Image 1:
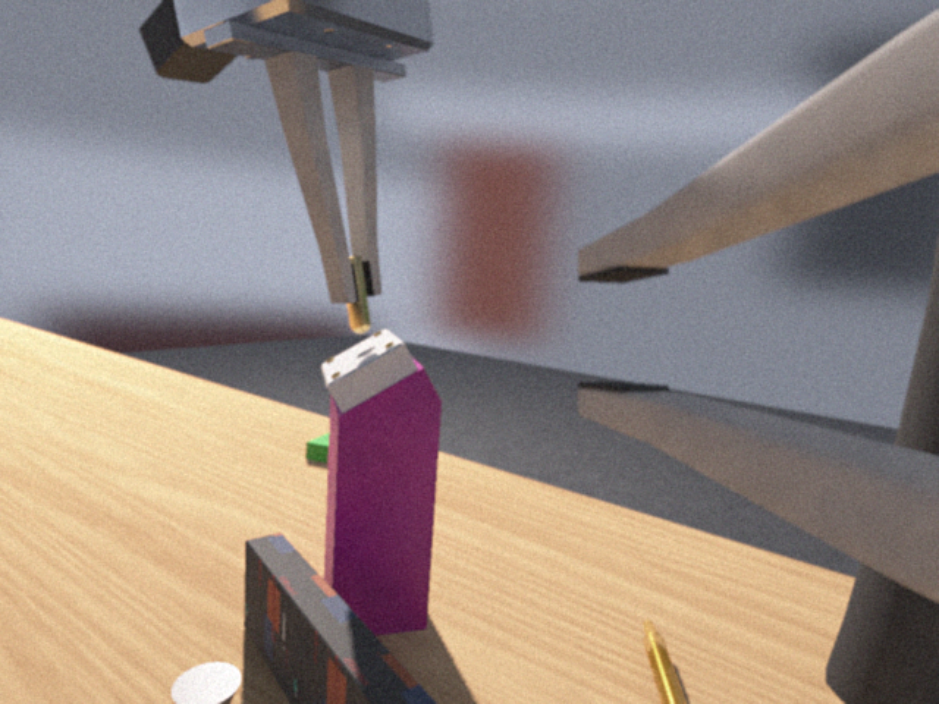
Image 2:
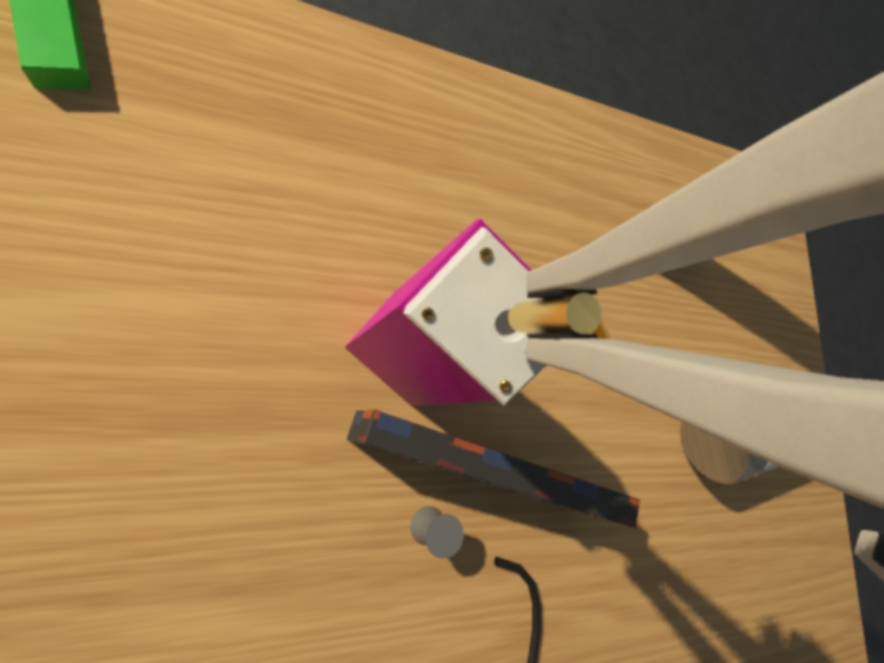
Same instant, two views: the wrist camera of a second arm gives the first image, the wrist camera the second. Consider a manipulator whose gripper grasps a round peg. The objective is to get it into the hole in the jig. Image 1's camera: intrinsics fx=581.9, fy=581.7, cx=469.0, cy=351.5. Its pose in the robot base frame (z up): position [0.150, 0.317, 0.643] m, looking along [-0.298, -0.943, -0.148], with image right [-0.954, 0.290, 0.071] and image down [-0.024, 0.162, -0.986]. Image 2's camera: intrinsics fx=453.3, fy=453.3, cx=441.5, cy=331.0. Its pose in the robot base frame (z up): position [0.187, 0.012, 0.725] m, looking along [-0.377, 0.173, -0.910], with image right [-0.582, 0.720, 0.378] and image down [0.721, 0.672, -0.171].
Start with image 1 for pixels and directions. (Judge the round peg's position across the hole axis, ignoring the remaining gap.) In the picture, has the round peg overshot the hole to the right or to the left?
It has overshot to the right.
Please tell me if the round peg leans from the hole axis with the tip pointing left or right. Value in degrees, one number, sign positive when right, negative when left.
-21
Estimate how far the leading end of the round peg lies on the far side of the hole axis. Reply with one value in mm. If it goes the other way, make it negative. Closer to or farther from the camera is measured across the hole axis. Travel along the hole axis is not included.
+2.8
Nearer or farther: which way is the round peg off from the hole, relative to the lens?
Farther
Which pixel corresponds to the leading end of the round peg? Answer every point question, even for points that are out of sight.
(362,332)
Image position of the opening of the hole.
(365,352)
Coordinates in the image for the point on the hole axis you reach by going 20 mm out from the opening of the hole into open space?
(343,314)
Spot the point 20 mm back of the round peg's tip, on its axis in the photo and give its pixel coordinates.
(355,289)
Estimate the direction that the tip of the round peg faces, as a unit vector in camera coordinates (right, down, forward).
[0.10, 0.96, 0.24]
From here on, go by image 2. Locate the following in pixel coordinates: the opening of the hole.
(511,325)
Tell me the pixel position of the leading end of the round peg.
(517,317)
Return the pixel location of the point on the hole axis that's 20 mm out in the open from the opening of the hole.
(522,341)
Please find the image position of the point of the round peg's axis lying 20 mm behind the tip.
(551,315)
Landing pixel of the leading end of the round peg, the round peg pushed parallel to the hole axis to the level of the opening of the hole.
(512,312)
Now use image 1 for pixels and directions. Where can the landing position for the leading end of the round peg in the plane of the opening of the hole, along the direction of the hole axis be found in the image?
(370,348)
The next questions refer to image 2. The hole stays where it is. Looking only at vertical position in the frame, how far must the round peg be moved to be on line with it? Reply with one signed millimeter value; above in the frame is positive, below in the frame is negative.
-4.3 mm
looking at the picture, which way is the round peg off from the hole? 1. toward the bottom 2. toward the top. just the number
2
